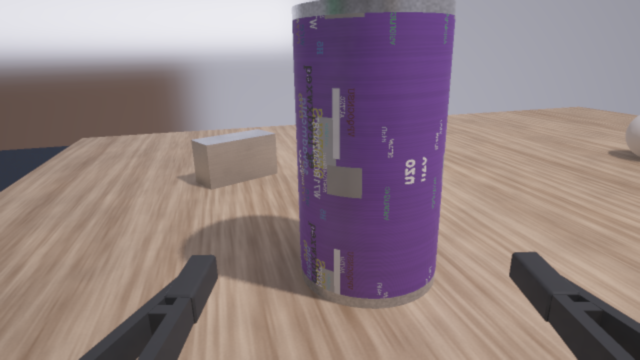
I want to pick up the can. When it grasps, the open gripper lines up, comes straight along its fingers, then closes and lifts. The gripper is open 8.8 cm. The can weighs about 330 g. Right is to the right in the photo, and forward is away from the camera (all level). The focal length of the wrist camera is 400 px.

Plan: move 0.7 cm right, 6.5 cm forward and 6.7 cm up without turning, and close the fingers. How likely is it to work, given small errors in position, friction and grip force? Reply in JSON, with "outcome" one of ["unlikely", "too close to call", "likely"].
{"outcome": "likely"}

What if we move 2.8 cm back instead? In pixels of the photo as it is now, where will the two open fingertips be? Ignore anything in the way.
(188, 327) and (563, 325)

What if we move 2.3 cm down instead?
(223, 330) and (498, 328)
